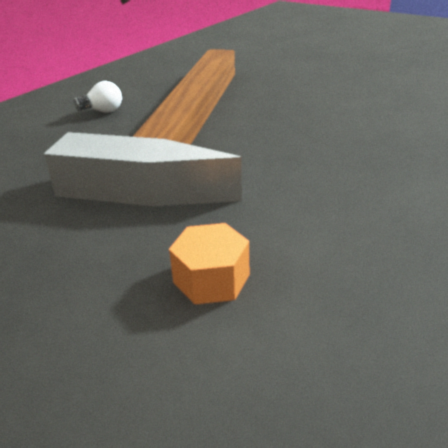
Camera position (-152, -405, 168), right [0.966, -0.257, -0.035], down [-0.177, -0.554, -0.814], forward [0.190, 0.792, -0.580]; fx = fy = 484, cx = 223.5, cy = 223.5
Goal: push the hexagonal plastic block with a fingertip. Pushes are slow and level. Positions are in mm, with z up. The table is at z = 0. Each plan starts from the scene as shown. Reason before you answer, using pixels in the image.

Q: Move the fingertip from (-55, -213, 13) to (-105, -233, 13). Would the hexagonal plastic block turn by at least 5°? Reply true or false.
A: Center of mass: (210, 262)
Path: (315, 227) to (236, 269)
Looking along the push, its line passes 14 mm left of the center of mass.
Pushing on the left turns it clockwise.
Answer: true

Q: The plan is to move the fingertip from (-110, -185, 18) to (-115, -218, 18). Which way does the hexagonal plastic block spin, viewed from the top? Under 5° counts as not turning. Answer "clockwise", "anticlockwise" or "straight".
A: Center of mass: (210, 262)
Path: (203, 211) to (209, 248)
The line of the push goes through the center of mass.
That leaves almost no lever to turn it.
Answer: straight
